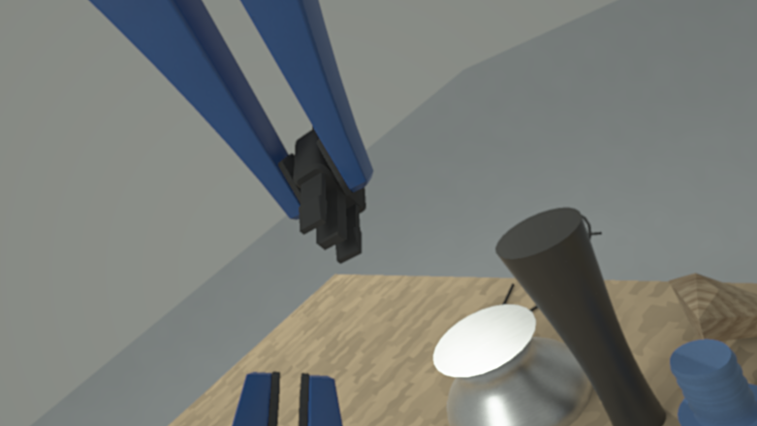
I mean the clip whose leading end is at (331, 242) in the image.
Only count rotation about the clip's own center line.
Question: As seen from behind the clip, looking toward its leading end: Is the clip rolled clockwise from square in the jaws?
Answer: yes

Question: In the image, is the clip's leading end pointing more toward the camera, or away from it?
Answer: toward

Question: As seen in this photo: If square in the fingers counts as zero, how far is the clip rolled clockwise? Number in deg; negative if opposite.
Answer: -4

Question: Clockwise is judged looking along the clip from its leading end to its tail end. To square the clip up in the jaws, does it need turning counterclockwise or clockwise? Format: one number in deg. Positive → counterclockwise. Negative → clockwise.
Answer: -4
